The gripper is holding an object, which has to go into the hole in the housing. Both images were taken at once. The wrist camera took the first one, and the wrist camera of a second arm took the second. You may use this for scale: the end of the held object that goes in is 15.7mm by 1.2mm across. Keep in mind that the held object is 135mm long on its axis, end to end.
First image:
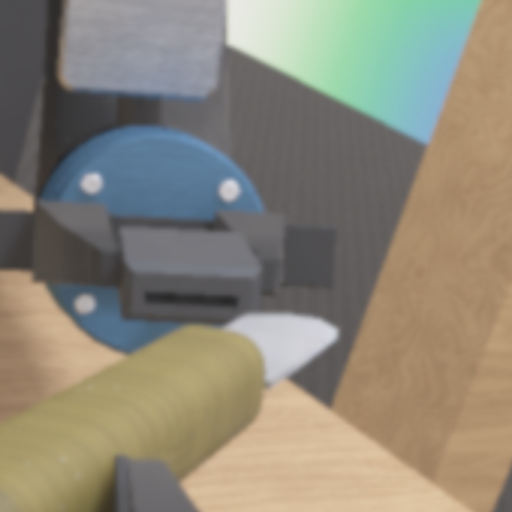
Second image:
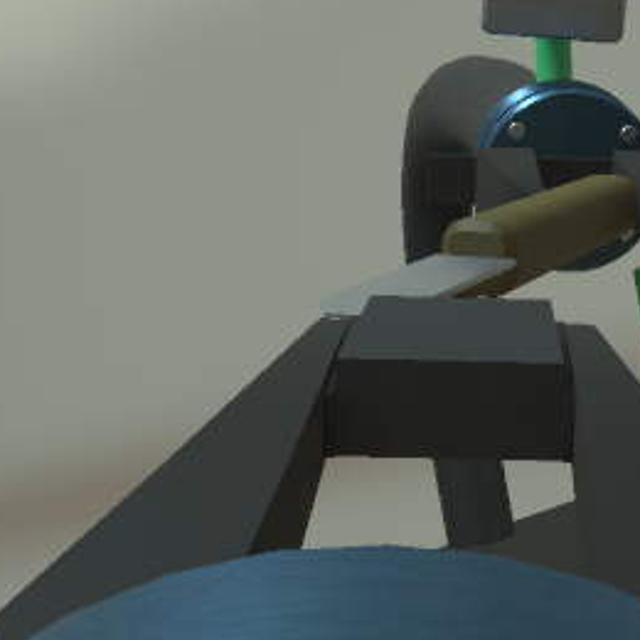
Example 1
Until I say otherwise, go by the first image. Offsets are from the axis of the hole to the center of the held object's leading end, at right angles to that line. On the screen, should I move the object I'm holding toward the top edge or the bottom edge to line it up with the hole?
top

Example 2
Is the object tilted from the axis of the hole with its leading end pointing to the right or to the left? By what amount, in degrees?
Right, 21.7°

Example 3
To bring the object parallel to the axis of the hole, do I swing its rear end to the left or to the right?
Right

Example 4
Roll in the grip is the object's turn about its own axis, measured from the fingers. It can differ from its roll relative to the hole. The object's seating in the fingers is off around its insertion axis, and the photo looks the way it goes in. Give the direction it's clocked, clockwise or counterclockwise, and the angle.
clockwise, 2.0°

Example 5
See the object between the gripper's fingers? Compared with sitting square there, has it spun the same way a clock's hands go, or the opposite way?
It has spun the same way as a clock's hands, by 2.0°.

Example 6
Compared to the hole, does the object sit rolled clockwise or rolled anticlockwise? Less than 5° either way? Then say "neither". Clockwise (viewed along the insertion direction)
neither

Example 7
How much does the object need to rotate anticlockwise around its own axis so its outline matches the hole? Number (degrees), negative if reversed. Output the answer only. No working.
1.7

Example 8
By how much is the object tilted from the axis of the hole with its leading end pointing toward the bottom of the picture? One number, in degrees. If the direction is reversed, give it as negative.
2.7

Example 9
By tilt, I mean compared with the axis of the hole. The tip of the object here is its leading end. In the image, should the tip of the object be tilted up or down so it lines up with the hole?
up

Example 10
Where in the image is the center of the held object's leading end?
x=302, y=318

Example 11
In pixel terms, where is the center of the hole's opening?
x=191, y=299

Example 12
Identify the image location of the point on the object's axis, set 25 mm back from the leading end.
x=263, y=344

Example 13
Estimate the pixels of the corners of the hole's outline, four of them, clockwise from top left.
x=144, y=291, x=239, y=296, x=238, y=308, x=144, y=303

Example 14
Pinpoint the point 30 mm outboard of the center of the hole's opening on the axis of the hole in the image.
x=205, y=339

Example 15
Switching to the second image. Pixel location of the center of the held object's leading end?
x=340, y=316

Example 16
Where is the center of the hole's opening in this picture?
x=460, y=338

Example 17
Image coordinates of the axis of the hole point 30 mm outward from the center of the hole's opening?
x=466, y=298

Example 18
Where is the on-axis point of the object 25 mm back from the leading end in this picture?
x=414, y=285

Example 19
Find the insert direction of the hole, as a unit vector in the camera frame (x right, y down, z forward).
[0.01, 0.11, -0.99]

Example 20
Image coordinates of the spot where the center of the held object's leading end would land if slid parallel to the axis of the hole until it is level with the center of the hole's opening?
x=329, y=333

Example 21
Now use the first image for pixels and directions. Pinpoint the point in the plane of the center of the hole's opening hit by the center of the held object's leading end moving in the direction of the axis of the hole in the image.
x=292, y=303
